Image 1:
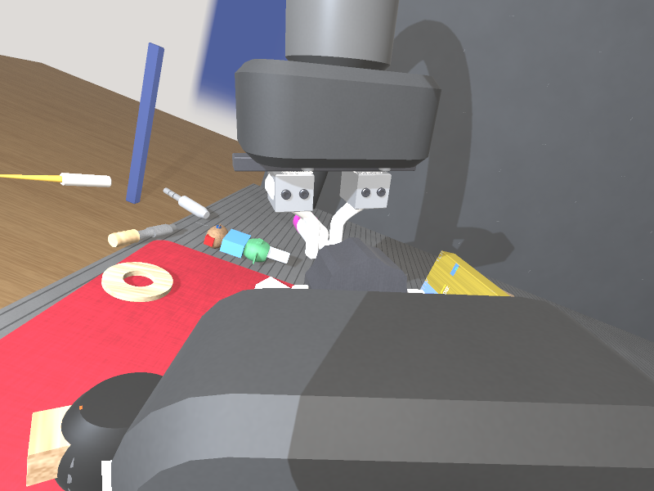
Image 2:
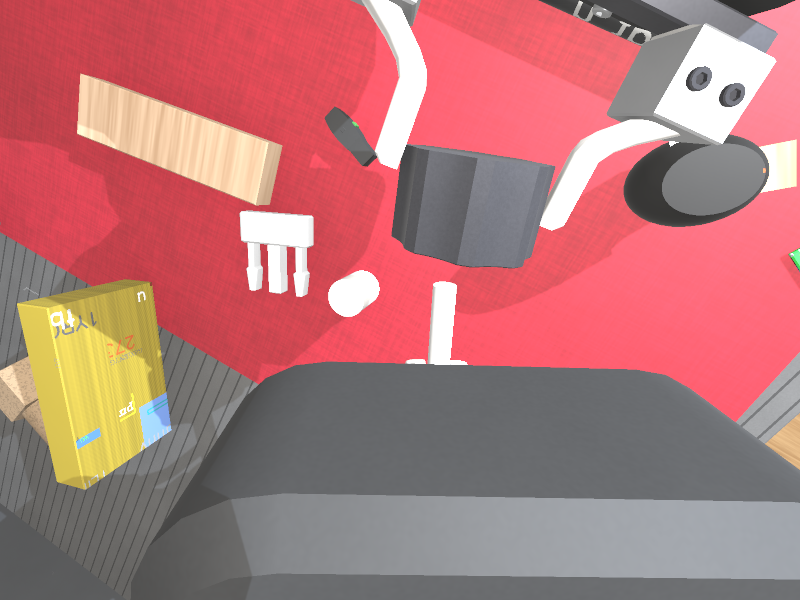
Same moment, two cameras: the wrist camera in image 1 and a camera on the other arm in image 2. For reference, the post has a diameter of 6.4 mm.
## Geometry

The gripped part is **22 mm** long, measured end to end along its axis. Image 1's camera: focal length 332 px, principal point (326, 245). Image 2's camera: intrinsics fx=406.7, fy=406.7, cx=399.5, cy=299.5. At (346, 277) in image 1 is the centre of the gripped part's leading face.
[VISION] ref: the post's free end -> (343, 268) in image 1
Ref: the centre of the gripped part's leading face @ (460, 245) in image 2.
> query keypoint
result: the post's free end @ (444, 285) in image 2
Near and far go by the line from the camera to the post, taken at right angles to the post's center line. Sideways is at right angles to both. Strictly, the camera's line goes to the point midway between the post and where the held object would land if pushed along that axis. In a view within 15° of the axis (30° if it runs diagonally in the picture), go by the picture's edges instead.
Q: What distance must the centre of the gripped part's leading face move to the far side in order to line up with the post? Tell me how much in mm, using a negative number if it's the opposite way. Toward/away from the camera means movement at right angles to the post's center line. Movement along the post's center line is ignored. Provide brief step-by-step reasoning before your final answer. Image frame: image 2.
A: Image 2: leading end at (460, 245), post at (444, 285)
Image 1: leading end at (346, 277), post at (343, 268)
Let g be the gap along the axis, d the offset away from image 2's camera, and s the offset to the right in image 2
s ≈ 3.1 mm
In image 2 it looks 10.5 mm out along the axis: 0.95 g + 0.32 d = 10.5
In image 1 it looks -1.4 mm across the axis (right is positive): -0.75 d - 0.67 s = -1.4
Solving: g = 11.4 mm, d = -0.9 mm
Final answer: 0.9

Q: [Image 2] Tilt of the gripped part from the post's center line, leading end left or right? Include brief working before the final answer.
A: Leading end at (460, 245)
20 mm back along its center line: (476, 164)
If it were straight, that would be at (467, 163)
The difference has a component of 8.3 px right
At about 4.23 px/mm, that's 8.3 / 4.23 = 2.0 mm
Its back end leans asin(2.0 / 20) = 6° that way, so its leading end points left
Final answer: Left
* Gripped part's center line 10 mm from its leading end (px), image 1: (354, 289)
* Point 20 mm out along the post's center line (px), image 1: (361, 290)
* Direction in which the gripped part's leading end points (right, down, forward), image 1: [-0.23, -0.35, 0.91]
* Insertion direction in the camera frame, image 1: [-0.32, -0.38, 0.87]
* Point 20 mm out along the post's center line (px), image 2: (451, 210)
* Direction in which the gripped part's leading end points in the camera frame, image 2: [-0.13, 0.91, 0.39]
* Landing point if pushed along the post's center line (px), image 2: (456, 287)
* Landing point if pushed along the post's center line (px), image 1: (337, 266)

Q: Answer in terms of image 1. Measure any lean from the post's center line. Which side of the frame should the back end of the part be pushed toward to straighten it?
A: Right
